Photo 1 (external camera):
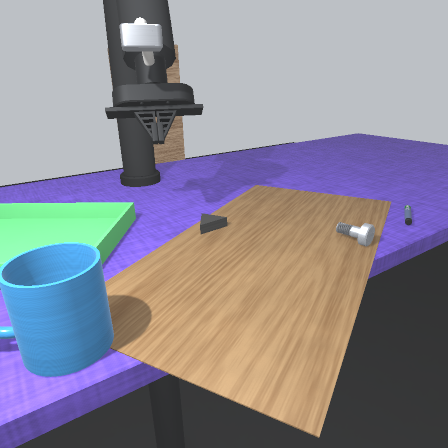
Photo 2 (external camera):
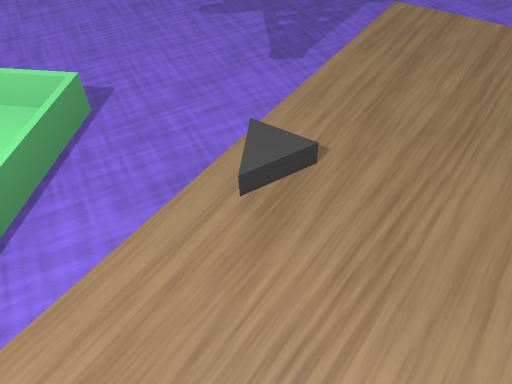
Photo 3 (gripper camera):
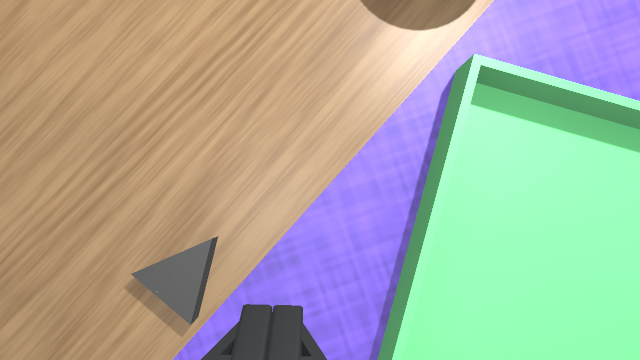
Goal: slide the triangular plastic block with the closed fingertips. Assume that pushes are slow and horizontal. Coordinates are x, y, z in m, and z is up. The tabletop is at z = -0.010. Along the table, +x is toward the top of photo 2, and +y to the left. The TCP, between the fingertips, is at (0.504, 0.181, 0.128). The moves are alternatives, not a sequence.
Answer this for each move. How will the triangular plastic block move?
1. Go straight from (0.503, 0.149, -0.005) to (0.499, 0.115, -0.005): It slides, and turns counterclockwise by about 50° (seen from above).
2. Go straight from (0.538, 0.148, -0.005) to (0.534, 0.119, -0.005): It slides, and turns clockwise by about 35° (seen from above).
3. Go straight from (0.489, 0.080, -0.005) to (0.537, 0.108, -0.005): It slides, and turns counterclockwise by about 65° (seen from above).
